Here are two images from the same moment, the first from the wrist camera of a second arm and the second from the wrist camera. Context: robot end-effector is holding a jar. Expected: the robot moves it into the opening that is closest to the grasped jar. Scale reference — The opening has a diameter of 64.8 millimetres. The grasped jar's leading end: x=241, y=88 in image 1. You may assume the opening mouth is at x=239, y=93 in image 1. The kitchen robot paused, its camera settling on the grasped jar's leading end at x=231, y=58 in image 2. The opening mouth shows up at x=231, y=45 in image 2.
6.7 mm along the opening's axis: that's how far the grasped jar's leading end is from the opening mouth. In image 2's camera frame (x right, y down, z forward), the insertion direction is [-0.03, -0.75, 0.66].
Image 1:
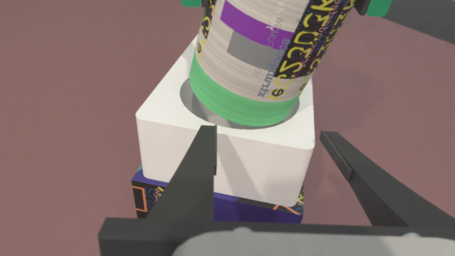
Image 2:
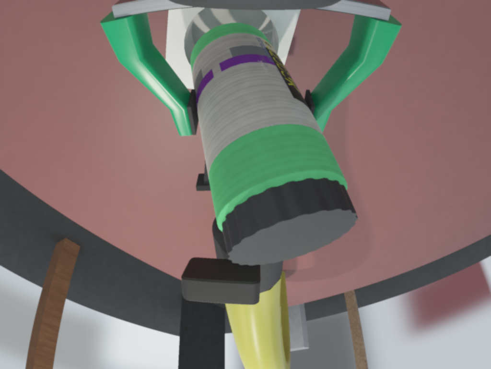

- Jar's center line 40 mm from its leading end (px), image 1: x=269, y=18
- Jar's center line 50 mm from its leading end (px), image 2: x=248, y=104
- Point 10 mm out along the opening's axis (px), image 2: x=230, y=50
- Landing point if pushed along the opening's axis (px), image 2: x=231, y=54
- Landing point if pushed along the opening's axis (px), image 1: x=240, y=99
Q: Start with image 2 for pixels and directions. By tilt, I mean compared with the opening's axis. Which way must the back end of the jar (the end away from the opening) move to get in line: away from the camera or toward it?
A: Toward it
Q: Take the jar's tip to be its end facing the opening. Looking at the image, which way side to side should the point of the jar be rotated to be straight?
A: Right
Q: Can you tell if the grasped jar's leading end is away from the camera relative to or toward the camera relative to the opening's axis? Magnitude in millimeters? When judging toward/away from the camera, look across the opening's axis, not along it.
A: Away, 6.6 mm
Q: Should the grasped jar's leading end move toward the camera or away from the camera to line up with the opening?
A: Toward
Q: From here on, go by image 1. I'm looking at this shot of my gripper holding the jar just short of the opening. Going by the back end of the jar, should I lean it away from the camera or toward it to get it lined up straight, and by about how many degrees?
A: Away from the camera, 8.9°
